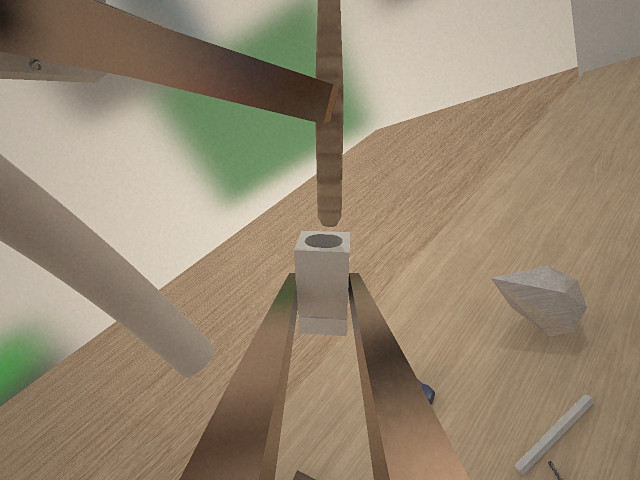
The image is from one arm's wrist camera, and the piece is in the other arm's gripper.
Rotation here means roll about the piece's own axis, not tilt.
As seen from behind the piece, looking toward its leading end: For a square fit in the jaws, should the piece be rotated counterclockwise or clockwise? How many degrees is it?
0 degrees
